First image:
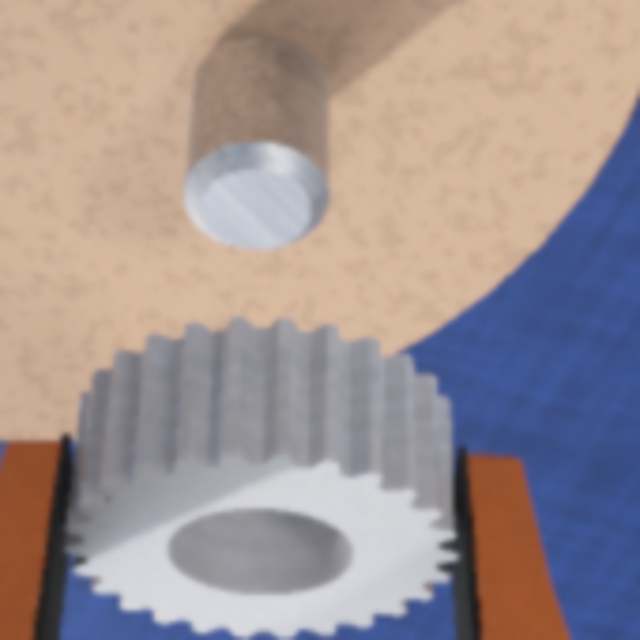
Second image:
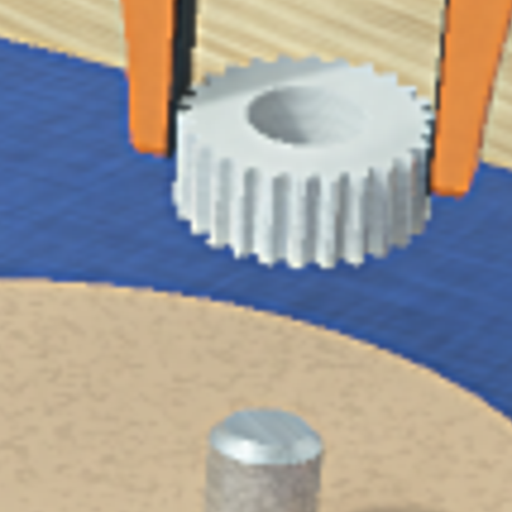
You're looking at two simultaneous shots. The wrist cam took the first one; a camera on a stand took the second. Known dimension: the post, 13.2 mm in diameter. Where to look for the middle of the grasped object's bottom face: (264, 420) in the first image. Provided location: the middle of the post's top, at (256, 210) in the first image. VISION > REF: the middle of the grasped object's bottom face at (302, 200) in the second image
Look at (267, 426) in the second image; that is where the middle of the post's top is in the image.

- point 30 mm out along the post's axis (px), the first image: (245, 483)
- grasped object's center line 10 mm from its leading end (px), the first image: (261, 542)
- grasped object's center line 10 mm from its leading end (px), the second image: (307, 122)
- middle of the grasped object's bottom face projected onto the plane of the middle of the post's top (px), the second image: (284, 416)
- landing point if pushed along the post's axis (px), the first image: (271, 183)

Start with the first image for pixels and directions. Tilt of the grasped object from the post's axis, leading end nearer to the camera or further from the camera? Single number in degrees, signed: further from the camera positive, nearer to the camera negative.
-10

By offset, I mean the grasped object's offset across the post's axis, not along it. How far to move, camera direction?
3.2 mm away from the camera.

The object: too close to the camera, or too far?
Too close

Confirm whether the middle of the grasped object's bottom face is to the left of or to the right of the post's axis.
right

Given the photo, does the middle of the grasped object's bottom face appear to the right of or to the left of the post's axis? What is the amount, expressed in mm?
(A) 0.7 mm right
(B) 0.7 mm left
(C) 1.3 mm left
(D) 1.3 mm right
D
